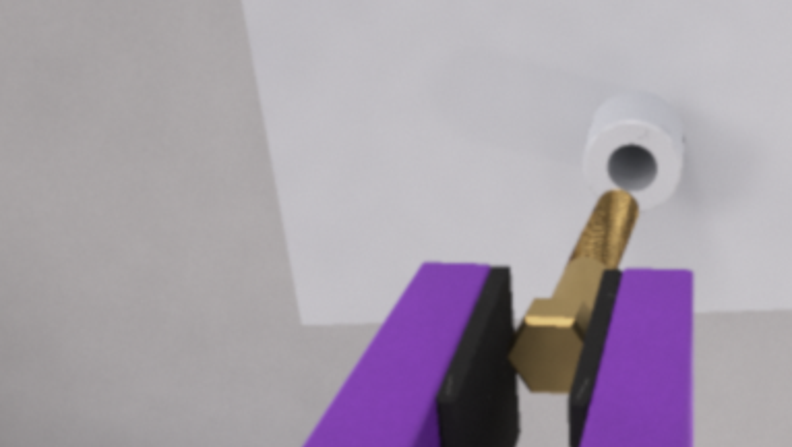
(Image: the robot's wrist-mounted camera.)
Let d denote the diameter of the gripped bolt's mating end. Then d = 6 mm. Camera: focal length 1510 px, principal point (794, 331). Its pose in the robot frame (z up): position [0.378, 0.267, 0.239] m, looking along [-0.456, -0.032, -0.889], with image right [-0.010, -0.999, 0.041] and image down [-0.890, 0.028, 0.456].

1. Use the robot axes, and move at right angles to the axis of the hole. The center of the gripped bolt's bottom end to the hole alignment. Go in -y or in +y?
-y
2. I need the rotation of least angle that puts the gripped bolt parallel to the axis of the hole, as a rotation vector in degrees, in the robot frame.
[6, 0, 0]
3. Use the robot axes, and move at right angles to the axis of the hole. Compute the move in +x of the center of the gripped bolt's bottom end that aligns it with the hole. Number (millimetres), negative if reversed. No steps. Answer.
1
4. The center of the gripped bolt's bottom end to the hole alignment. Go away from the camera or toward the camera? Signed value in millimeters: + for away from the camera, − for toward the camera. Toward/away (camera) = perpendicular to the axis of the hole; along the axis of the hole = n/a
-1
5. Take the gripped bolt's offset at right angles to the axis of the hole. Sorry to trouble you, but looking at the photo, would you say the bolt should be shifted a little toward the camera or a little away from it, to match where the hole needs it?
toward
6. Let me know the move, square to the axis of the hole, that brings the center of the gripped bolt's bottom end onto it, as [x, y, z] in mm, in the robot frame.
[0.6, -1.2, 0.0]
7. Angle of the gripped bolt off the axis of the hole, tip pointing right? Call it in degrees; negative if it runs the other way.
6.0
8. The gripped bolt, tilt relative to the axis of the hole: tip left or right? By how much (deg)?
Right, 6.0 deg
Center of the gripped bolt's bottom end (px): (618, 208)
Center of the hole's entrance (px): (632, 168)
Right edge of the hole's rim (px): (657, 172)
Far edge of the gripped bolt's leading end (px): (615, 228)
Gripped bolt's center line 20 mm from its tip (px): (590, 270)
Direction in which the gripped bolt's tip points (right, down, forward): [0.07, -0.45, 0.89]
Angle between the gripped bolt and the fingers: 3.6 deg
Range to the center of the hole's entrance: 21.5 cm
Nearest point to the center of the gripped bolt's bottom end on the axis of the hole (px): (626, 204)
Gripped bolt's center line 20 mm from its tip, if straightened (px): (607, 271)
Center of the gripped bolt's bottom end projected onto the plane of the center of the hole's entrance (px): (624, 172)
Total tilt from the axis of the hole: 6.1 deg
